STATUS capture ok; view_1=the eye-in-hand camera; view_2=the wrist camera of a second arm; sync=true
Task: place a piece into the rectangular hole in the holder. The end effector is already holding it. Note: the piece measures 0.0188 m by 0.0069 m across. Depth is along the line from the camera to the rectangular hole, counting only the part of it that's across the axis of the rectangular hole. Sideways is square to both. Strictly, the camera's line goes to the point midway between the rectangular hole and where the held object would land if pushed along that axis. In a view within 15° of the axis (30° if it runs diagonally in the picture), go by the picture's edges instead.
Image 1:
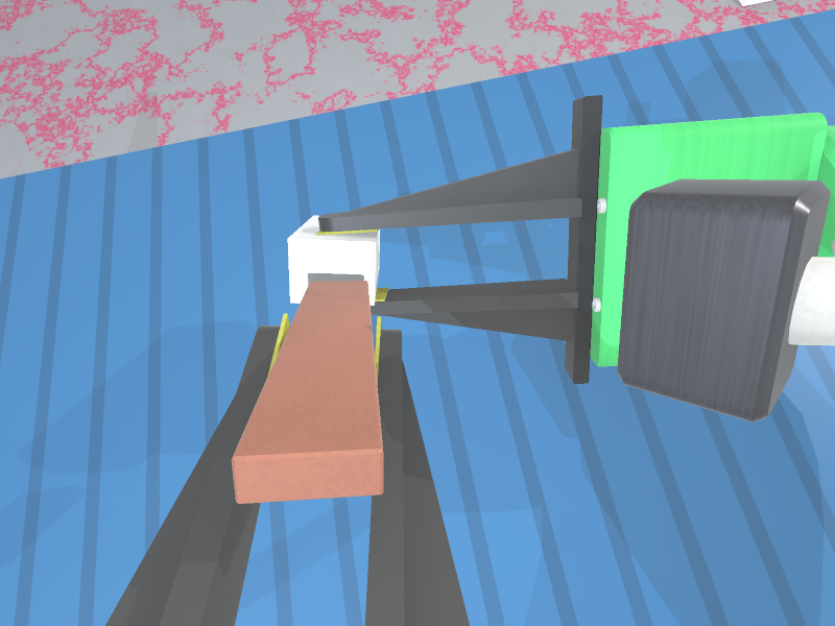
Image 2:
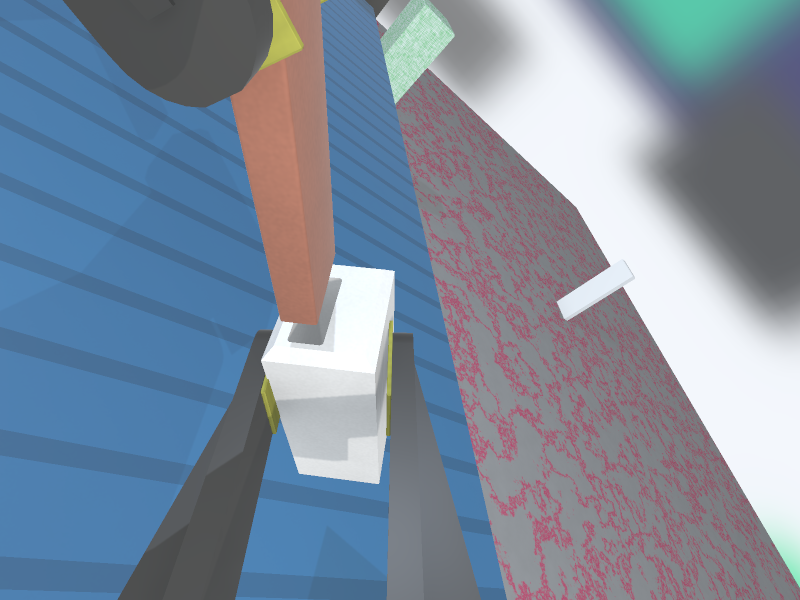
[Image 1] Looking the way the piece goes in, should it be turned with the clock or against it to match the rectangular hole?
With it
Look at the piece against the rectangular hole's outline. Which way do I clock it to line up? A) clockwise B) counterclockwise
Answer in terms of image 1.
A
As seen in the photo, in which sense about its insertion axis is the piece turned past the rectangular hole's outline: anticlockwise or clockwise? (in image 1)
anticlockwise
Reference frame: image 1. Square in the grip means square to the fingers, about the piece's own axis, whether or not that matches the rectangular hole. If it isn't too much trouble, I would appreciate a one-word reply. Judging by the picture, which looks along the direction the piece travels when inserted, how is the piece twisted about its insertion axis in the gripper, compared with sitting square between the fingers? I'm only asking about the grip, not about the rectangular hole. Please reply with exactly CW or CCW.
CCW
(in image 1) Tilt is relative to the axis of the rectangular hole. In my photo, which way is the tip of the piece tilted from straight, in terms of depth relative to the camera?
Away from the camera
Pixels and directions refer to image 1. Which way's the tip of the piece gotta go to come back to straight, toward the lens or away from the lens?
Toward
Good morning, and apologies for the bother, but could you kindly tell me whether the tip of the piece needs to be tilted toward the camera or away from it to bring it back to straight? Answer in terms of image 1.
Toward
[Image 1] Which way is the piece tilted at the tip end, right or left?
Left
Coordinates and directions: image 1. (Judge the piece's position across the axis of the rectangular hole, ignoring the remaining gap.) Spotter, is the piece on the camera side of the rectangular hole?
Yes
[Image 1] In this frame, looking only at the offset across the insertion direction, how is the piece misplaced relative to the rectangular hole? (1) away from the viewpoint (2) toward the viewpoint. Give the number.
2
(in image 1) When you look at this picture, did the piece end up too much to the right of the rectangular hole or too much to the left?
right
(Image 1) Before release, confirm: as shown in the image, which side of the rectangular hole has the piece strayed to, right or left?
Right
